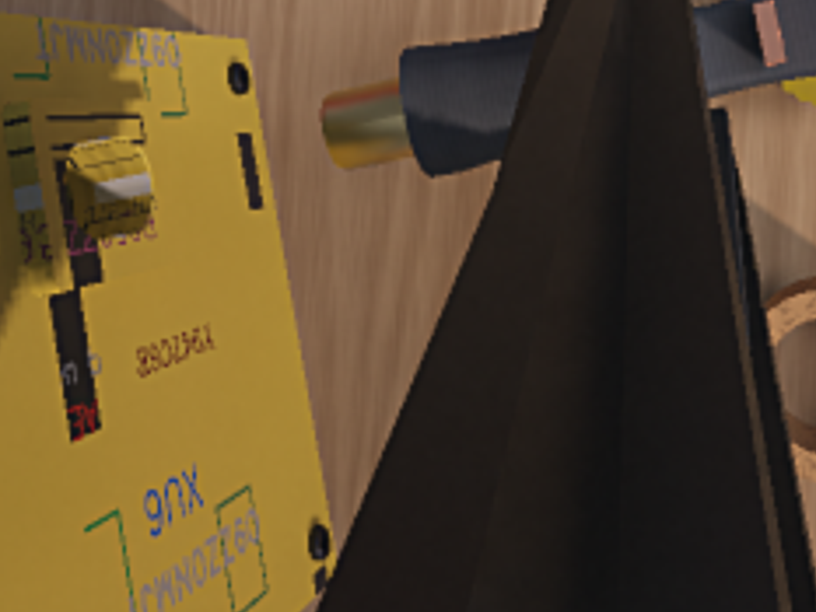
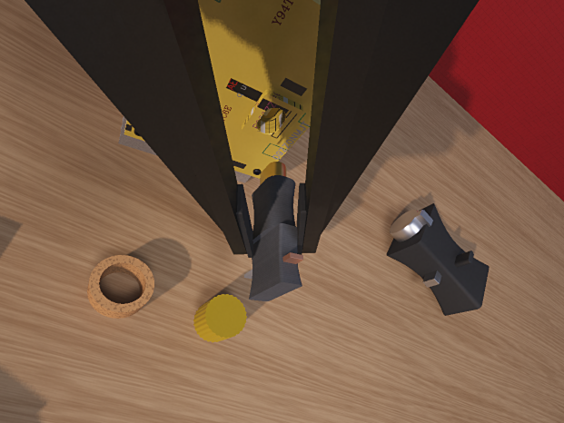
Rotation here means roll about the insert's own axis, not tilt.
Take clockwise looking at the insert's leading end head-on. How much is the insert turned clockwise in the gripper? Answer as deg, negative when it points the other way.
-31.3
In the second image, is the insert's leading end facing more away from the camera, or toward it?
away
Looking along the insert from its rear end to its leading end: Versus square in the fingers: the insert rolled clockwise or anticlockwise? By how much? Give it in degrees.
31.3 degrees clockwise
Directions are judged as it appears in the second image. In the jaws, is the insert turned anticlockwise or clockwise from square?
clockwise
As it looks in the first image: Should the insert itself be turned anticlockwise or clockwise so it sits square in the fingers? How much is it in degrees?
31.3 degrees anticlockwise
